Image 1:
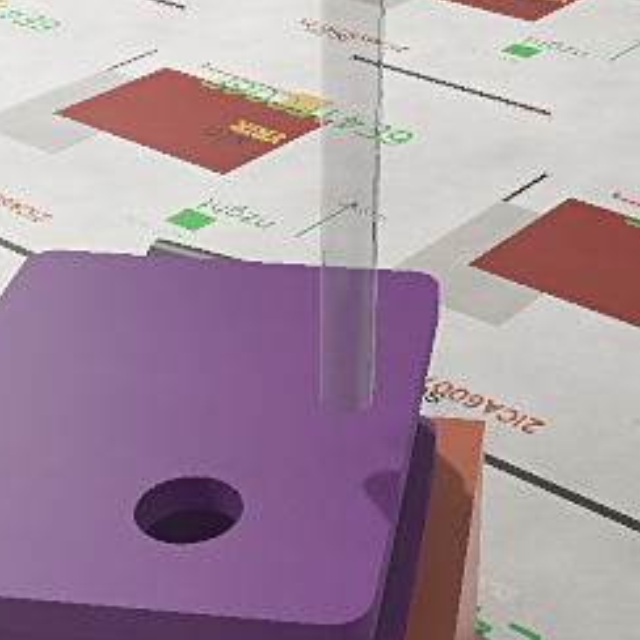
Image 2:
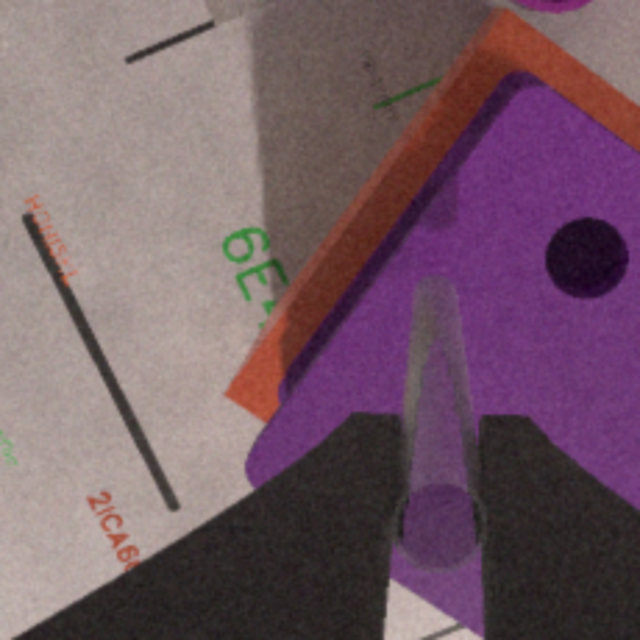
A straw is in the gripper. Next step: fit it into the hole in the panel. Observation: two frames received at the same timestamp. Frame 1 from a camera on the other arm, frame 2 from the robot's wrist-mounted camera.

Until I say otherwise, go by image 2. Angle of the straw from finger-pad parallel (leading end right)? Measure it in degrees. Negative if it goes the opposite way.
-1
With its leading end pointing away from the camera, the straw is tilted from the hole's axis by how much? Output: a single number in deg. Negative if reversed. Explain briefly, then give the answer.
If it were straight, the straw would be seen about 19° from end-on
It's seen about 12° from end-on
Its tail end leans 19 - 12 = 7° closer to the camera, so its leading end points farther from the camera
Answer: 7
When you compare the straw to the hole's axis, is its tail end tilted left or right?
right
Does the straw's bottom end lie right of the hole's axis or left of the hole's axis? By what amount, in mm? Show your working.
Leading end at [435, 296], hole at [586, 258]
Gap along the axis ≈ 7.1 mm
Pushed straight in, it lands at [435, 283]
Its miss has a component of 152.7 px left
Scale that way ≈ 5.72 px/mm
Offset = 152.7 / 5.72 = 26.7 mm
Answer: left, 26.7 mm
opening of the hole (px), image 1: [188, 509]
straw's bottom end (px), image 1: [347, 396]
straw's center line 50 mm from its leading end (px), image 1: [351, 77]
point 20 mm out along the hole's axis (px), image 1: [174, 386]
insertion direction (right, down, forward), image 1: [0.00, 0.81, 0.58]
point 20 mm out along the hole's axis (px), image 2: [606, 296]
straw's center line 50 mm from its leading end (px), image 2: [437, 392]
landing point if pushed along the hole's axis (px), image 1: [348, 437]
